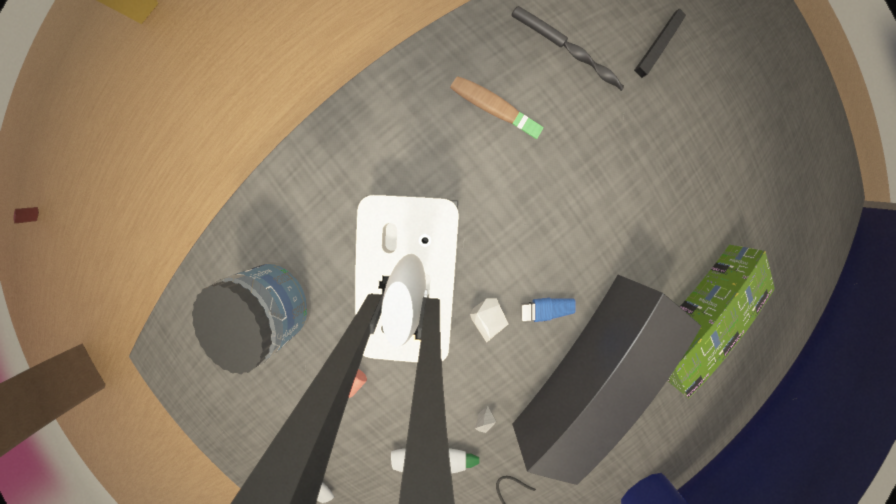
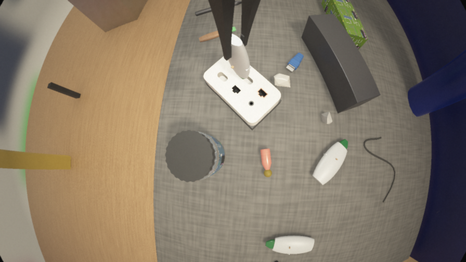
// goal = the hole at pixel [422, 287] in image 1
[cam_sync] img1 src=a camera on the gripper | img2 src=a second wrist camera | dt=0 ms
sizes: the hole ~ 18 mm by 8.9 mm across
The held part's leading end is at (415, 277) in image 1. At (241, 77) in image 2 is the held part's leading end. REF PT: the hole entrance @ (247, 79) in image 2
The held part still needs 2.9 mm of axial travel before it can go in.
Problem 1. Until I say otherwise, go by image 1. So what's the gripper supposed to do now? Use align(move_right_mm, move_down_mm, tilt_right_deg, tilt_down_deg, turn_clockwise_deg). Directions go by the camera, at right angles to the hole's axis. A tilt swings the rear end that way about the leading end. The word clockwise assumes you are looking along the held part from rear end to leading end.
align(3.6, 7.0, 0, 3, 0)
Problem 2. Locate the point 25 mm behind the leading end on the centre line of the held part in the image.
(411, 285)
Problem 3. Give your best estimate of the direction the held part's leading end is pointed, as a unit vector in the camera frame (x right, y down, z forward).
[-0.01, -0.09, 1.00]
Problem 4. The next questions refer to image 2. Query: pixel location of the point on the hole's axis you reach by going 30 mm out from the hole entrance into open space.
(246, 68)
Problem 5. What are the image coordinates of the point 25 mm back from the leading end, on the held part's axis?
(239, 67)
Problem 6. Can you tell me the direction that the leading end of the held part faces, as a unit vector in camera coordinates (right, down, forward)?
[0.16, 0.17, 0.97]
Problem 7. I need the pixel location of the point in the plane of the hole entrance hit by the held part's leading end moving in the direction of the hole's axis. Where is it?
(241, 78)
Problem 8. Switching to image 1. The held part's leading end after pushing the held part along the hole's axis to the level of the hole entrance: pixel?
(416, 276)
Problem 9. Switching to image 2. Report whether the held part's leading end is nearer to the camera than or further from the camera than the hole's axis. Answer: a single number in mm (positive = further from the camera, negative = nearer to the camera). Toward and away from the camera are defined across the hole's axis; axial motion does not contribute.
2.8
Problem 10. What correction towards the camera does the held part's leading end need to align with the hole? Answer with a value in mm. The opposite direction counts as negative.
2.8
